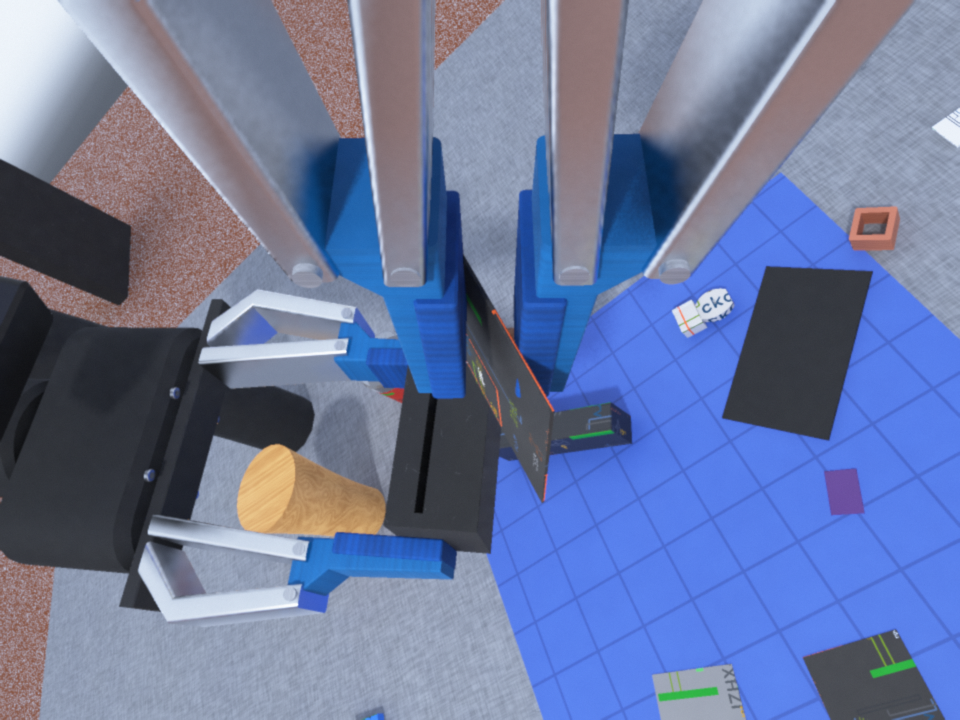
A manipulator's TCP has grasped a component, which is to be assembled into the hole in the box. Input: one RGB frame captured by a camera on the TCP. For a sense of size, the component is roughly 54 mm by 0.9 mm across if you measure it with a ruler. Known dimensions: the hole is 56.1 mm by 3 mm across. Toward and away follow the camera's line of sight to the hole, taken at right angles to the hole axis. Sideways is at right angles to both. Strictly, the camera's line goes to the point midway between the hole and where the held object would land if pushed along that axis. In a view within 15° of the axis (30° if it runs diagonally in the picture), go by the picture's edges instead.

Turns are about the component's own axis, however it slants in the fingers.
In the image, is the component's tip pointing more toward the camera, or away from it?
away

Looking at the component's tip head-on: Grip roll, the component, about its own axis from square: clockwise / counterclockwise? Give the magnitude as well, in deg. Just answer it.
clockwise, 26.4°

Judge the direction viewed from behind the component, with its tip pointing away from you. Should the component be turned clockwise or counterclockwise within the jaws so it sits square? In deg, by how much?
clockwise, 26.4°
